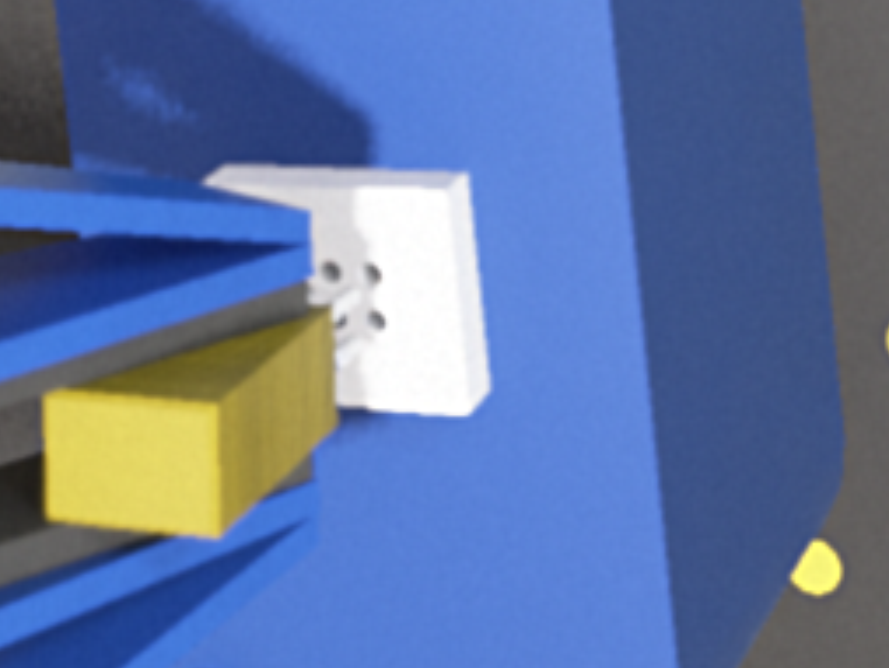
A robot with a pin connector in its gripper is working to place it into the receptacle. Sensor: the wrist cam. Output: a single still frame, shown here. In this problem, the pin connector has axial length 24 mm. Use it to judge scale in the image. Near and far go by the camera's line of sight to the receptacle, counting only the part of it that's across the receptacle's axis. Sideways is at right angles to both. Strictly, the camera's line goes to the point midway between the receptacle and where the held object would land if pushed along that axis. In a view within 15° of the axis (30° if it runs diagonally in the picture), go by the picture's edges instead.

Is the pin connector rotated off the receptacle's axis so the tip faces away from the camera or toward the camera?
away
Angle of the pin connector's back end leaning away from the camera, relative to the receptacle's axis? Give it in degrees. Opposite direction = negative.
-7
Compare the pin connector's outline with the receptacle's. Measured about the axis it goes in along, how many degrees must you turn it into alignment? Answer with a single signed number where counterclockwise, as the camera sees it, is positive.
+3 degrees
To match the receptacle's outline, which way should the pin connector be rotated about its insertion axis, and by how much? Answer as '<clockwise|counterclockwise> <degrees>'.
counterclockwise 3
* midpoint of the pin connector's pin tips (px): (306, 316)
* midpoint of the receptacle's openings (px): (331, 296)
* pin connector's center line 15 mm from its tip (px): (201, 403)
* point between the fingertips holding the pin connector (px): (257, 359)
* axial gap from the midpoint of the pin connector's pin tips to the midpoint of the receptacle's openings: 3.2 mm
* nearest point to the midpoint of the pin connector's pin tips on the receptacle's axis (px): (307, 318)
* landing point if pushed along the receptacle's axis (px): (331, 295)
